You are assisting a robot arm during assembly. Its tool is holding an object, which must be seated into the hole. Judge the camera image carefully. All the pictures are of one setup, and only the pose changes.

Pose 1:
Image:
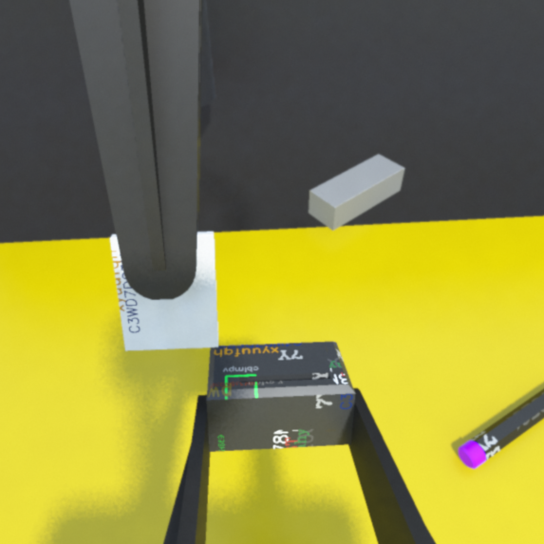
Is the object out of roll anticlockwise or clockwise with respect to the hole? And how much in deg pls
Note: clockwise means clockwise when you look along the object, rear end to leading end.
0°
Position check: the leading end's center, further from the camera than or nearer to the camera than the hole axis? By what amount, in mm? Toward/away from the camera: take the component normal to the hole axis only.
3 mm further
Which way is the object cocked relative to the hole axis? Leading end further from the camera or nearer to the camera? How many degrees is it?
1° further
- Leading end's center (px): (172, 346)
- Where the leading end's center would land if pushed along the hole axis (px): (175, 375)

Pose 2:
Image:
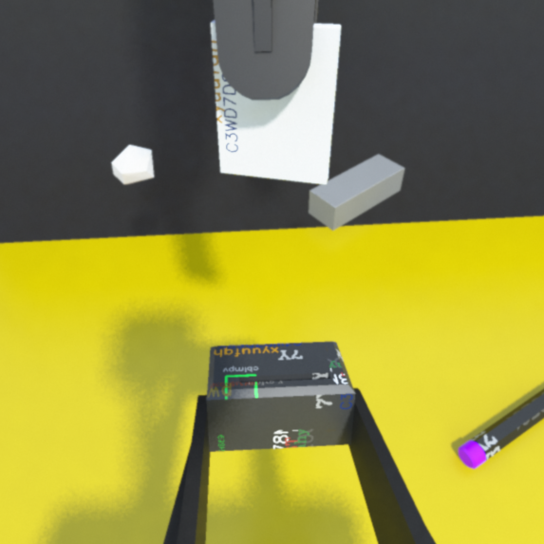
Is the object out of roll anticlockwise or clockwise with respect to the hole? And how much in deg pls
18° clockwise
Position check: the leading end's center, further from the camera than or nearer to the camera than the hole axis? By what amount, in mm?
1 mm nearer
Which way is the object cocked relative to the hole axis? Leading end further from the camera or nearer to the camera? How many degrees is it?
15° further
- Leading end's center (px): (273, 176)
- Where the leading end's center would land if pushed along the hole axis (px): (272, 379)

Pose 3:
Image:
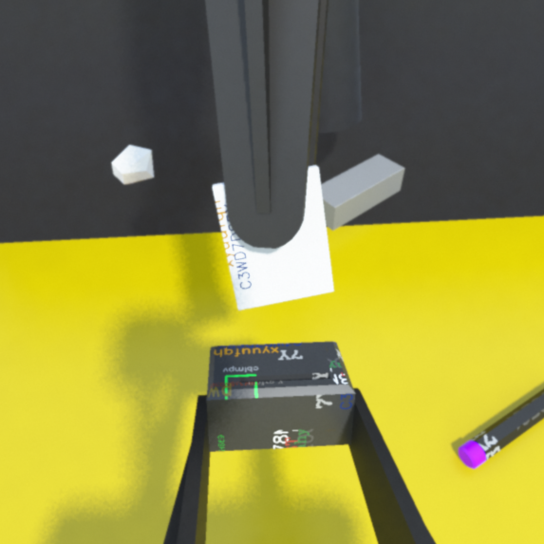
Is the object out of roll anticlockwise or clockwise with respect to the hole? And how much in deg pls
3° anticlockwise
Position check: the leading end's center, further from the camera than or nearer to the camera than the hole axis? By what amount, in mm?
0 mm
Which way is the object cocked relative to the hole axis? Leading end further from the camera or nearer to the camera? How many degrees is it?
1° further
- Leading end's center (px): (285, 299)
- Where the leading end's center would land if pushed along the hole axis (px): (284, 377)

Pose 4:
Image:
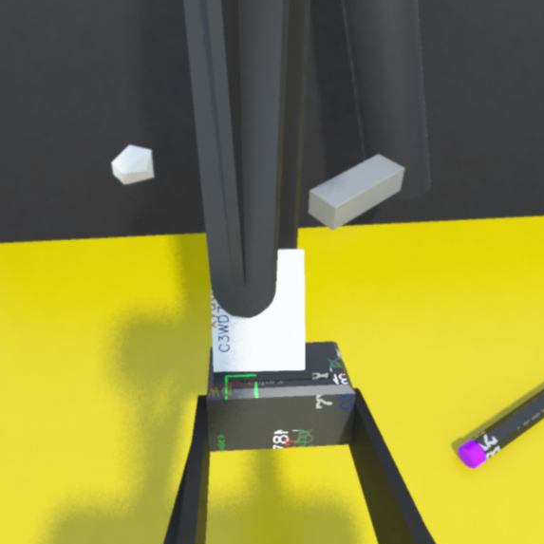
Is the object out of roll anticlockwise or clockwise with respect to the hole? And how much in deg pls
3° clockwise
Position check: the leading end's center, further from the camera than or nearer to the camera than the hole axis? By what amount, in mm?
0 mm
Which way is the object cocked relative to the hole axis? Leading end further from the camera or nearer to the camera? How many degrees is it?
14° nearer
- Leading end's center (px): (259, 369)
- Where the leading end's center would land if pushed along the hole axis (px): (259, 378)

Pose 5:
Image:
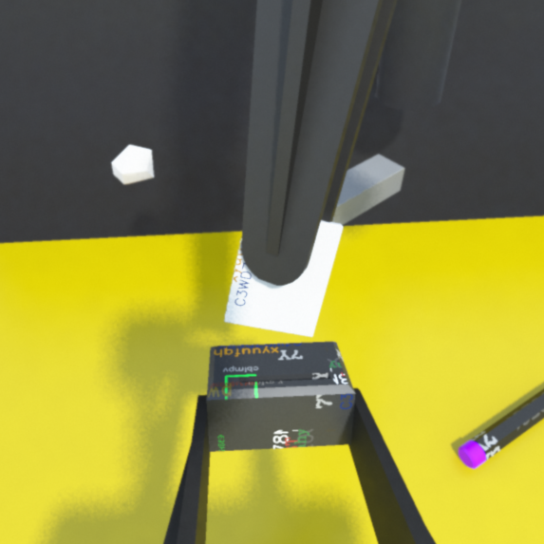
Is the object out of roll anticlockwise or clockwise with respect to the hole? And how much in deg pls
2° clockwise
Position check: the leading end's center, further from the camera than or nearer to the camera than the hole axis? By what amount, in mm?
5 mm further
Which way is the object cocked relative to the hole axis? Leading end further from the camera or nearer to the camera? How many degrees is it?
3° nearer
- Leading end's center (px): (268, 327)
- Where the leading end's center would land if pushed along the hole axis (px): (268, 365)
